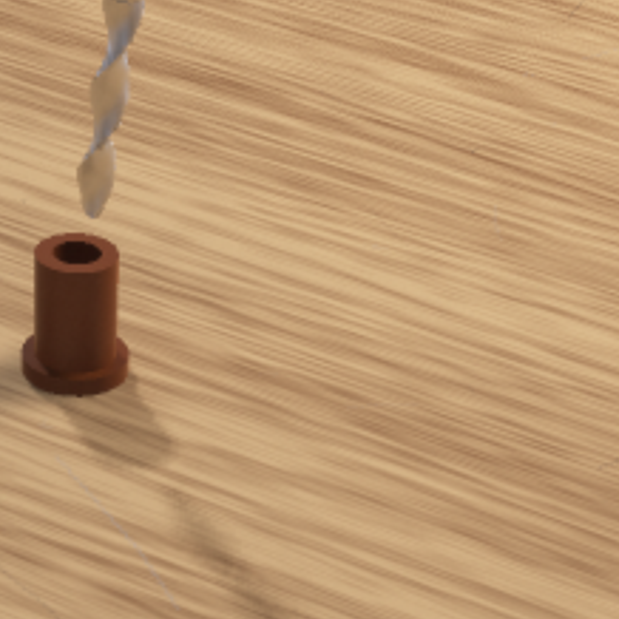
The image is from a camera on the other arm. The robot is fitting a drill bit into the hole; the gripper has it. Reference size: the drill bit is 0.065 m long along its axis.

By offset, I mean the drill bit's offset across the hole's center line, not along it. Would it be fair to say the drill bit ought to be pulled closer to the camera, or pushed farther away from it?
pushed

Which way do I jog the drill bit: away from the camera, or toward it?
away

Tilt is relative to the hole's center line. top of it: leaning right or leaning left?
right

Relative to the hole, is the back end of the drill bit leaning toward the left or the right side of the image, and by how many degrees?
Toward the right side, 7 degrees

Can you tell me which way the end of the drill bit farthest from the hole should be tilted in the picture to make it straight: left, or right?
Left

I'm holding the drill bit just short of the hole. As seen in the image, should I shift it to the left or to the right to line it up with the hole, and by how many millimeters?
To the left, 1.9 mm

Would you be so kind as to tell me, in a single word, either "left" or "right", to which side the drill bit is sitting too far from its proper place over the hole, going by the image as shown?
right

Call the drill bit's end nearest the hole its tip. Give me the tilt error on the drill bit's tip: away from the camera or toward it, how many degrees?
Away from the camera, 11°
